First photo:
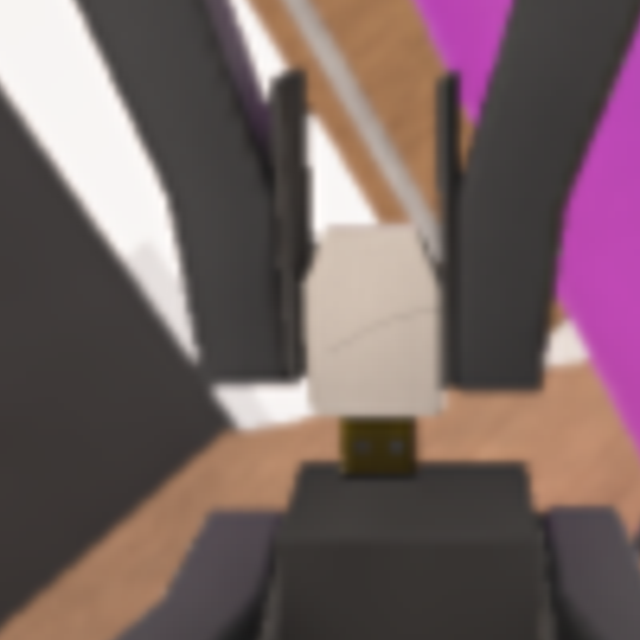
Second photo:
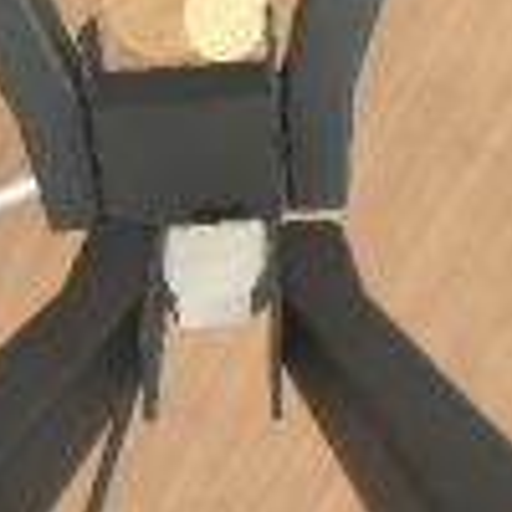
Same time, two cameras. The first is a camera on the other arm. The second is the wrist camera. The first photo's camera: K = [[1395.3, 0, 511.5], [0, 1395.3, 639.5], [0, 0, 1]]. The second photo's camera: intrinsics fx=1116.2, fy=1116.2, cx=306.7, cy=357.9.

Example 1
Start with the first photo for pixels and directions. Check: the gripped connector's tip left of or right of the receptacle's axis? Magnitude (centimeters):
0.0 cm

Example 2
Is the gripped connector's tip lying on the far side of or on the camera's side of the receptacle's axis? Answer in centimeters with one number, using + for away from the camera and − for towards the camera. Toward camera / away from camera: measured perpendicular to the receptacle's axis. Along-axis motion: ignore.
0.0

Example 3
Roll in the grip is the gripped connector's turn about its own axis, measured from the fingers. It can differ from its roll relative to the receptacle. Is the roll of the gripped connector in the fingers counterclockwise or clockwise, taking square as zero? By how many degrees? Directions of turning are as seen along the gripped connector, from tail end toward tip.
counterclockwise, 5°

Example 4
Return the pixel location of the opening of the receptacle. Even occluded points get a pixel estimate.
x=380, y=475

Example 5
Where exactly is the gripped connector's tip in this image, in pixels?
x=380, y=471

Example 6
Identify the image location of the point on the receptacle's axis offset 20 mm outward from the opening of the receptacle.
x=373, y=287

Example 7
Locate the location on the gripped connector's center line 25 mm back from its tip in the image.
x=372, y=232

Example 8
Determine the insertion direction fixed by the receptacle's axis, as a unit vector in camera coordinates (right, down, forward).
[-0.01, 0.90, 0.43]

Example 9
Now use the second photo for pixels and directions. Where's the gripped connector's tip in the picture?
x=219, y=220

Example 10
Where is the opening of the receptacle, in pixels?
x=218, y=217

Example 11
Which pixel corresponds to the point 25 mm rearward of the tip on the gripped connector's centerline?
x=214, y=308

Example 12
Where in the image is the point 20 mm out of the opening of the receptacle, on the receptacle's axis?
x=215, y=285

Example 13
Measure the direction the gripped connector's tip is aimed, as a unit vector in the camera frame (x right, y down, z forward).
[-0.04, -0.56, 0.83]

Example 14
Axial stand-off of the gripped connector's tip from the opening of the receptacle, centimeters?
0.0 cm

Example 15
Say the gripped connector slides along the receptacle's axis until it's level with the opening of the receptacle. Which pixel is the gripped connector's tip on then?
x=219, y=219

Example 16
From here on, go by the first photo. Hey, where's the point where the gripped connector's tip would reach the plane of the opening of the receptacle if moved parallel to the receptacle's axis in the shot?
x=380, y=474

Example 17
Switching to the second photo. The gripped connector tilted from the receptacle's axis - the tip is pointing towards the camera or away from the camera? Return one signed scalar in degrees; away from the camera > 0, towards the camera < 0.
0
